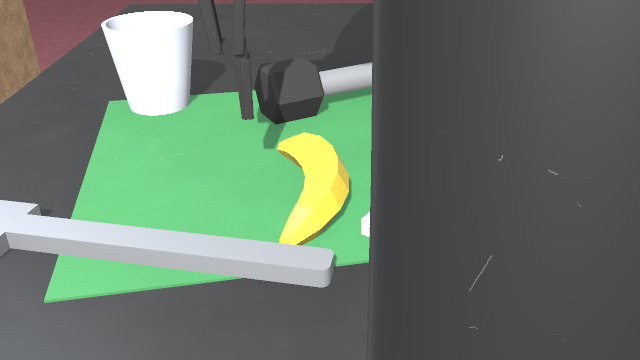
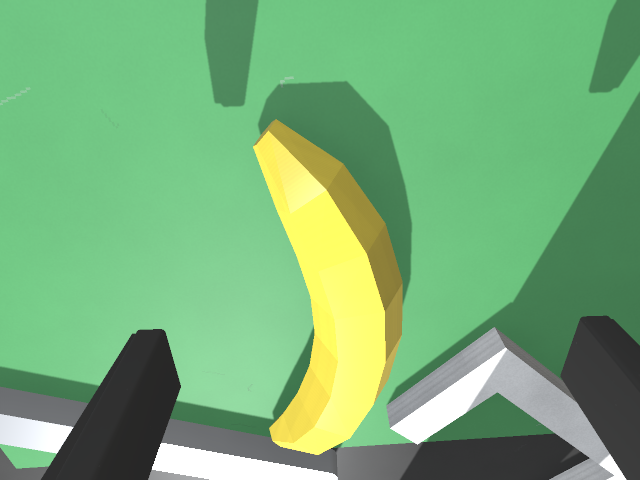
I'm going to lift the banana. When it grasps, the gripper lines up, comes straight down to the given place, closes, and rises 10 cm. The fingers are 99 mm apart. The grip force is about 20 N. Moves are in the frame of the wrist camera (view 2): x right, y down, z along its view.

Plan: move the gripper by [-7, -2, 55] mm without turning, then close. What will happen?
It's held firmly, and lifts cleanly.
